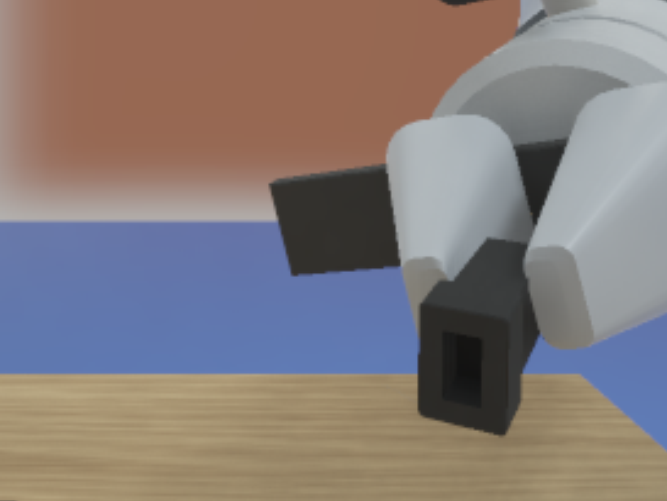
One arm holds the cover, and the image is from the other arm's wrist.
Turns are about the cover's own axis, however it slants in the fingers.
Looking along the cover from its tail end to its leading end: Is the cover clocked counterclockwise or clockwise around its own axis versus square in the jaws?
counterclockwise
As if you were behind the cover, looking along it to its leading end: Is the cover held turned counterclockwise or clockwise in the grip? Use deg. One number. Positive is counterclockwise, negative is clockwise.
15
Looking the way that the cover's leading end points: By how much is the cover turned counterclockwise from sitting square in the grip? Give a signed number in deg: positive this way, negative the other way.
15
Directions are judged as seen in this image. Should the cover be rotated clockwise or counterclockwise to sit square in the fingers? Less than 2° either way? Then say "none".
counterclockwise
